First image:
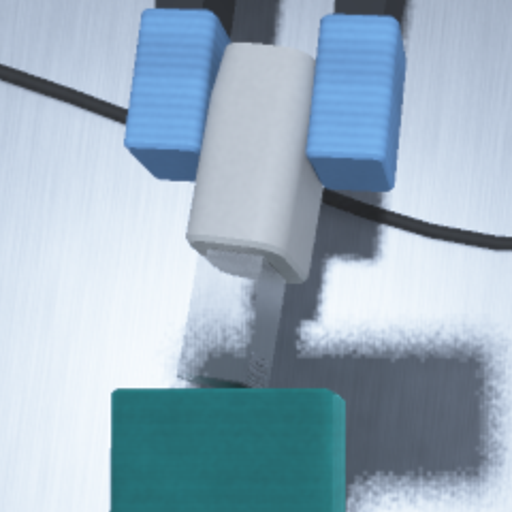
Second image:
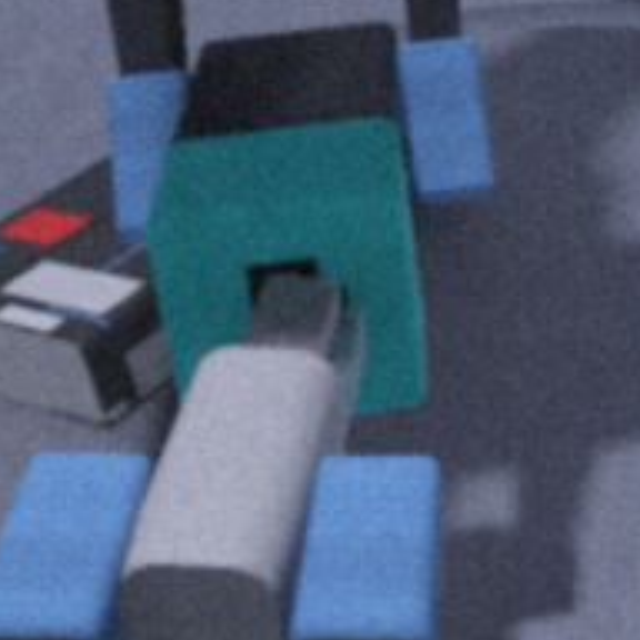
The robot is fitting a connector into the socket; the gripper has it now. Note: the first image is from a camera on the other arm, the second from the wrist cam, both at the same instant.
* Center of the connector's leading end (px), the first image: (227, 386)
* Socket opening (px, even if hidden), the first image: (239, 394)
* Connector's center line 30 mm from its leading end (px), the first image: (269, 145)
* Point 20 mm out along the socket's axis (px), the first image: (241, 225)
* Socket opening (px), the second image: (289, 316)
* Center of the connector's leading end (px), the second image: (307, 326)
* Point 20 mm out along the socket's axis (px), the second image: (275, 445)
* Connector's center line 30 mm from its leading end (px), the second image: (233, 562)
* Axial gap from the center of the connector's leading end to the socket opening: 0.9 mm
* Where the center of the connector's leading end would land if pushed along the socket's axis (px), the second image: (307, 321)
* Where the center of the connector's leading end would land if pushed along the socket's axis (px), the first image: (227, 394)
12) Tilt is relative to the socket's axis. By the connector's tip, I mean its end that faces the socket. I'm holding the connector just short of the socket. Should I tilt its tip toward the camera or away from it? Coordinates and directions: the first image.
Away from the camera.
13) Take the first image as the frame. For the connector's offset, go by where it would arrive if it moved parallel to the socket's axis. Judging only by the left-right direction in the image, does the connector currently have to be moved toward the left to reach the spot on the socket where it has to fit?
No
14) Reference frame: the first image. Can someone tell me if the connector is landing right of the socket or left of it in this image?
It's landing left of it.
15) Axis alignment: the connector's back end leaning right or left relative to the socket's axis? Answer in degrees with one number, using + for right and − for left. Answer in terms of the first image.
9.1
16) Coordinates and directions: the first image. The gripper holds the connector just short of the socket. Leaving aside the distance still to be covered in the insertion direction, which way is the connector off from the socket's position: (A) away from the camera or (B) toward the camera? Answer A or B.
A
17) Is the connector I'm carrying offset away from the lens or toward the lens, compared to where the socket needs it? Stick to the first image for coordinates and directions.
It's offset away from the lens.
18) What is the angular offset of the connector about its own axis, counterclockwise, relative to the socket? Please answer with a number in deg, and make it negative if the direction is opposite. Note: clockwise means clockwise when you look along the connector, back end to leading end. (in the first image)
-5.8
